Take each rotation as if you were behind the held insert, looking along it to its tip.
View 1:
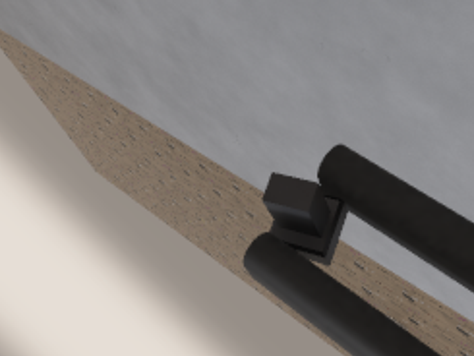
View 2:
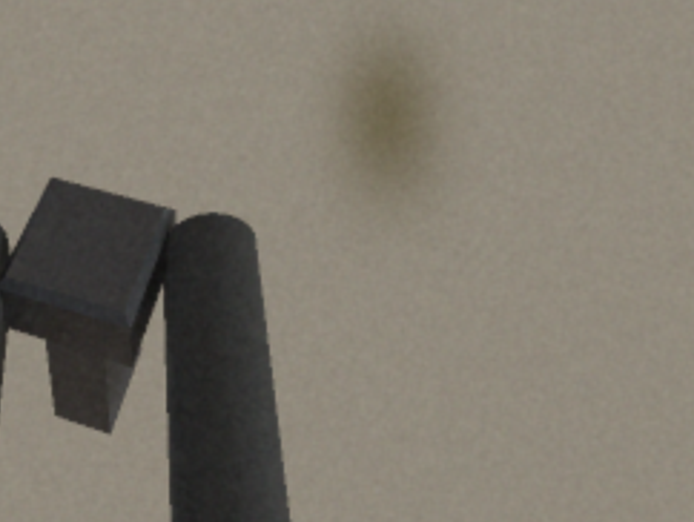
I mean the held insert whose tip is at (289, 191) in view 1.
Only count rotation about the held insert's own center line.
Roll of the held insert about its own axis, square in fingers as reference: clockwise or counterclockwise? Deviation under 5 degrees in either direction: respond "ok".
Clockwise
